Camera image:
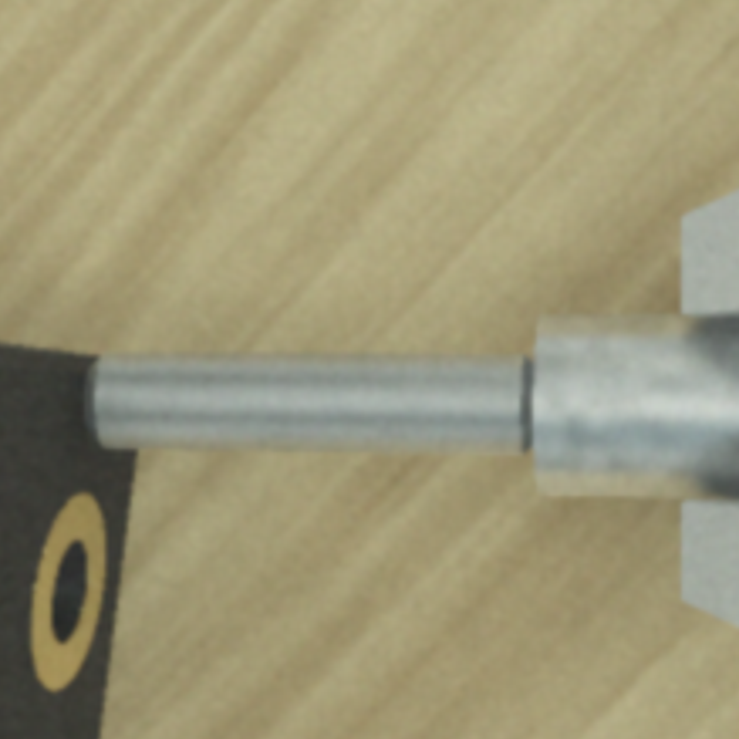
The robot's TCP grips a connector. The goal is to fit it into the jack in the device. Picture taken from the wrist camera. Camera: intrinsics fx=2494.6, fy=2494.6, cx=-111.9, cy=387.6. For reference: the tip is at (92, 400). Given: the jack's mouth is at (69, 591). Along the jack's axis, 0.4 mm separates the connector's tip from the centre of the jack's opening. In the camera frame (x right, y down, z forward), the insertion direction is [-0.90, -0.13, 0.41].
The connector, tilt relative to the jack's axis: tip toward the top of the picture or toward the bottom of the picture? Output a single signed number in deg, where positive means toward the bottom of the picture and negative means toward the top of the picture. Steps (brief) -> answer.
Tip at (92, 400)
20 mm back along its center line: (592, 405)
If it were straight, that would be at (582, 468)
The difference has a component of 66.9 px toward the top of the picture
At about 25.88 px/mm, that's 66.9 / 25.88 = 2.6 mm
Its back end leans asin(2.6 / 20) = 7° that way, so its tip points toward the bottom of the picture
Answer: 7
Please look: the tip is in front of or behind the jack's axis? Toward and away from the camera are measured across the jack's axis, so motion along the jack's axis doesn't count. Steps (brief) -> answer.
Tip at (92, 400), jack at (69, 591)
Gap along the axis ≈ 0.4 mm
Pushed straight in, it lands at (83, 398)
Its miss has a component of 14.9 px toward the viewer
Scale that way ≈ 7.96 px/mm
Offset = 14.9 / 7.96 = 1.9 mm
Answer: in front
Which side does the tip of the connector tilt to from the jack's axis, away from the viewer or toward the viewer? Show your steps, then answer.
If it were straight, the connector would be seen about 71° from end-on
It's seen about 76° from end-on
Its back end leans 76 - 71 = 5° away from the viewer, so its tip points toward the viewer
Answer: toward
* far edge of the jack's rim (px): (86, 592)
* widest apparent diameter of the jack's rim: 107 px
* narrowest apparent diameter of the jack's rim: 35 px
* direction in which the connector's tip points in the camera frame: [-0.95, -0.01, 0.31]
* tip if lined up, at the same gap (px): (77, 593)
